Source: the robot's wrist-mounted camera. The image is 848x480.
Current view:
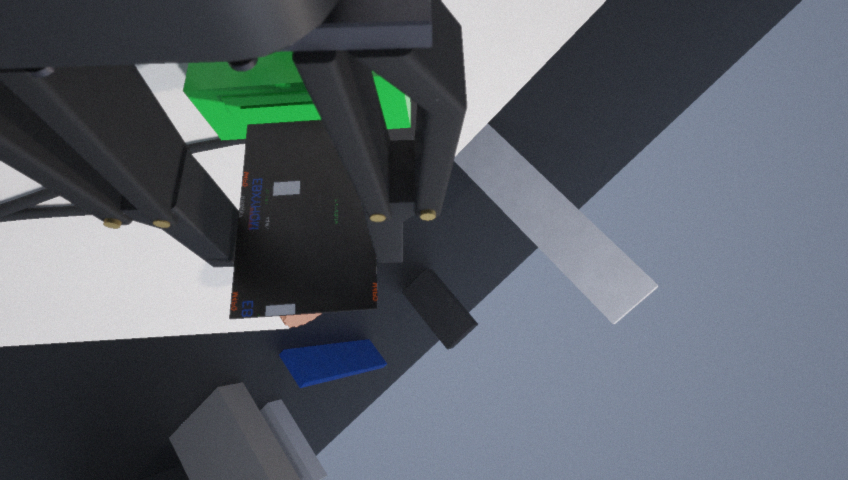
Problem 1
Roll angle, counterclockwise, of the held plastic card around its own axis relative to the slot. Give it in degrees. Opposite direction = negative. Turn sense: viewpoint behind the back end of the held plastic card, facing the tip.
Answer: -4
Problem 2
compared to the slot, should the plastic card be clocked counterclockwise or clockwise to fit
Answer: counterclockwise
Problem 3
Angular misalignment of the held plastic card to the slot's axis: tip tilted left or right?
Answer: Left
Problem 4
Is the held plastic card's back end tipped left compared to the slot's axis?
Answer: No
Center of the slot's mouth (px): x=300, y=103
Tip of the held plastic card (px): x=309, y=120
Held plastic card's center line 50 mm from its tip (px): x=306, y=224
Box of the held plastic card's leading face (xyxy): [250, 116, 369, 125]
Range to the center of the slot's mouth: 22.6 cm
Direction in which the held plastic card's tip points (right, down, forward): [-0.07, -0.92, 0.40]
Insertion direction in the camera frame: [-0.02, -0.92, 0.40]
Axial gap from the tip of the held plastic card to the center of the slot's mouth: 8 mm
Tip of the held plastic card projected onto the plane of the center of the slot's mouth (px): x=311, y=105
